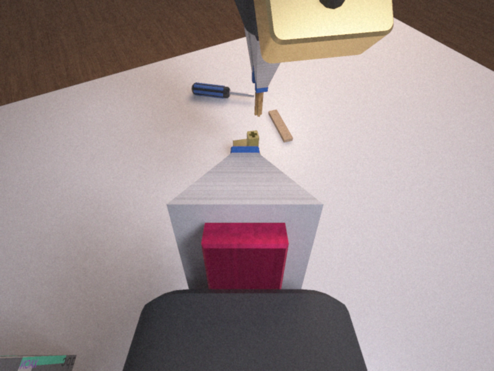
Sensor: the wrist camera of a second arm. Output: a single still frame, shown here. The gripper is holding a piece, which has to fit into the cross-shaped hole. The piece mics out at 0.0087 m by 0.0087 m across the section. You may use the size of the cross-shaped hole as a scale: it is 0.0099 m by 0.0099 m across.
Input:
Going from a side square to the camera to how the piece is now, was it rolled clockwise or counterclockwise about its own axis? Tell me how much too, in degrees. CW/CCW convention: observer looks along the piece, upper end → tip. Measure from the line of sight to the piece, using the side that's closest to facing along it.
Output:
Can't tell exactly from this view: probably between 6° counterclockwise and 51° counterclockwise. I'd look again from closer, or from another side.
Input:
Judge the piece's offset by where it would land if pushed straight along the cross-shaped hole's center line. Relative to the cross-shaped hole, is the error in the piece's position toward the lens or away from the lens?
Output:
Away from the lens
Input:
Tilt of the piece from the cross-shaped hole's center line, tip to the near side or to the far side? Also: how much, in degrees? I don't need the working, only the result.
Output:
0°
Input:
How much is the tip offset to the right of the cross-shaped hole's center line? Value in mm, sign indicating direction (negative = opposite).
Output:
+4
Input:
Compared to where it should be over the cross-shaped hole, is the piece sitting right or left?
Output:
right
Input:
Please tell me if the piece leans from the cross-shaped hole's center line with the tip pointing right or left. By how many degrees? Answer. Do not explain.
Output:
0°
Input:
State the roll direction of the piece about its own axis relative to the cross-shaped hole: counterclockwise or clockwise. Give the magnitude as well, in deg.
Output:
Hard to tell from this view: somewhere between 20° clockwise and 25° counterclockwise. A closer look or another angle would help.
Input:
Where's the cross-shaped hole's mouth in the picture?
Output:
(253, 134)
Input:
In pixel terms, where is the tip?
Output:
(258, 114)
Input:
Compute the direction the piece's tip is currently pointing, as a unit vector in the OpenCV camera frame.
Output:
[0.00, 0.55, 0.84]
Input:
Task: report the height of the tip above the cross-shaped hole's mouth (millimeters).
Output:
18 mm
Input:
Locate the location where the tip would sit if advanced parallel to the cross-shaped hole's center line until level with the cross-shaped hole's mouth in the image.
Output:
(257, 125)
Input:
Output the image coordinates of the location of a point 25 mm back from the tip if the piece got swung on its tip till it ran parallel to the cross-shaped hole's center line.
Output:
(259, 96)
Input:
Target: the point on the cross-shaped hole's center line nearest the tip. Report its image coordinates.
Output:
(253, 123)
